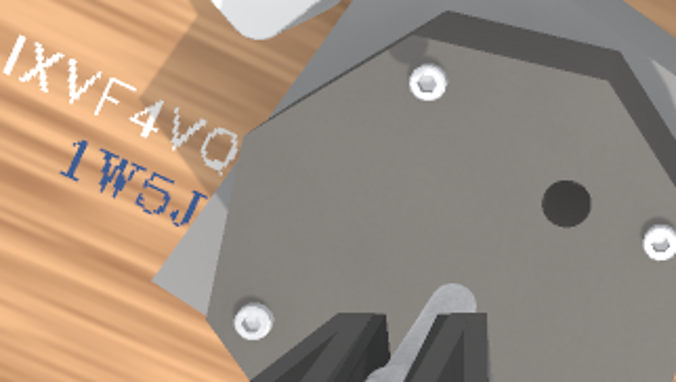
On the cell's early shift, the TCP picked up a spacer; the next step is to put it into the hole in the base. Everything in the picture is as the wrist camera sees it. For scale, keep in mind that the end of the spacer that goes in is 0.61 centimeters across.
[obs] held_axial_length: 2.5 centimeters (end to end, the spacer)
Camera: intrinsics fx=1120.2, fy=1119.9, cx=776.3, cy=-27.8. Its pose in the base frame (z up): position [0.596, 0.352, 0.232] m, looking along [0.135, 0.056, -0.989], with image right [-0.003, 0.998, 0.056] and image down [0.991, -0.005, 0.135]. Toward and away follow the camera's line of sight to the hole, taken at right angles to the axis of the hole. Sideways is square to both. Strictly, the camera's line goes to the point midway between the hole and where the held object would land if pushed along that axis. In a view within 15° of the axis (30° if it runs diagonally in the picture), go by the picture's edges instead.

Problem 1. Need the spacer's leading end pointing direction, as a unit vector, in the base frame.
[-0.04, 0.05, -1.00]
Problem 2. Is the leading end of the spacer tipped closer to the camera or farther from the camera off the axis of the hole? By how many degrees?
Unclear from this view: somewhere between 8.0 deg closer and 29.0 deg farther. A closer look or another angle would help.
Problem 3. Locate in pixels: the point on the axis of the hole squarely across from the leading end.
[536, 282]
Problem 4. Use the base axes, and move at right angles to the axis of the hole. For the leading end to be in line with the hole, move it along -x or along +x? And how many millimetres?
-x, 3 mm
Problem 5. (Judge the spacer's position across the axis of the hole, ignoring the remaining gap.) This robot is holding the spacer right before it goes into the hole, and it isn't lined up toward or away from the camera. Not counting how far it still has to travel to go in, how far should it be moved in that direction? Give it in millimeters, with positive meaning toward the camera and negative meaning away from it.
+7 mm
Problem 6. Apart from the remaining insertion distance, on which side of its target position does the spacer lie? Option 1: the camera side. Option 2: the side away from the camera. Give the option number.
2
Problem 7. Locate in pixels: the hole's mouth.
[566, 203]
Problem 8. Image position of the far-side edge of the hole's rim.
[556, 225]
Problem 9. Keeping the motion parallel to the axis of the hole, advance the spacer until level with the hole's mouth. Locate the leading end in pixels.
[497, 222]
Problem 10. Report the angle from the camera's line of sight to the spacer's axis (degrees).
30.3 deg
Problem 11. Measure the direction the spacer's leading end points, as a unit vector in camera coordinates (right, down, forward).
[0.00, -0.17, 0.99]
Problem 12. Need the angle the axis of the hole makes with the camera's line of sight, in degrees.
20.6 deg
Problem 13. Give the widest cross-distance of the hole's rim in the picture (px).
50 px
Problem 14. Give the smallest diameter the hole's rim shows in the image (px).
47 px
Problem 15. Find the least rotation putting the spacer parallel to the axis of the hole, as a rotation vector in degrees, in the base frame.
[-3, -2, 0]
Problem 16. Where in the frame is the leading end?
[453, 304]
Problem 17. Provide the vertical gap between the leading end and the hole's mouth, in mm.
31 mm
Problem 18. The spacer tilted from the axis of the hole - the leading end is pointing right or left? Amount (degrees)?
Hard to tell from this view: somewhere between 13.0 deg left and 23.0 deg right. A closer look or another angle would help.
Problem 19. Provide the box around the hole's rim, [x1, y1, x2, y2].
[541, 180, 591, 227]
